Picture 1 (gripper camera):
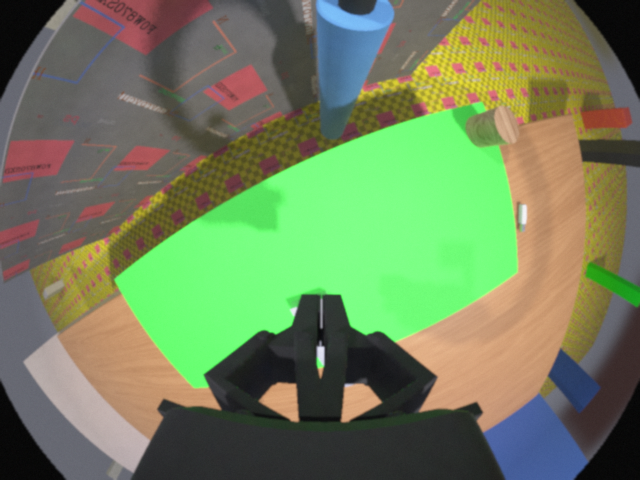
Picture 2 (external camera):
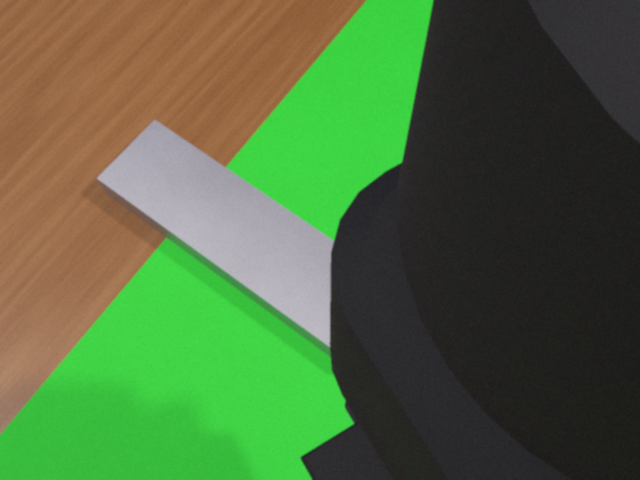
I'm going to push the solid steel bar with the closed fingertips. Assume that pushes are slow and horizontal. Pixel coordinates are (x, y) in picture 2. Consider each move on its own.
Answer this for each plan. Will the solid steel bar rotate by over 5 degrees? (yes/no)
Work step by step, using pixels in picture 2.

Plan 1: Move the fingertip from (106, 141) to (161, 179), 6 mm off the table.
Center of mass: (249, 240)
The line of the push goes through the center of mass.
That leaves almost no lever to turn it.
Answer: no

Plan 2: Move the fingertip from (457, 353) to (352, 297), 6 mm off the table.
Center of mass: (249, 240)
The line of the push goes through the center of mass.
That leaves almost no lever to turn it.
Answer: no
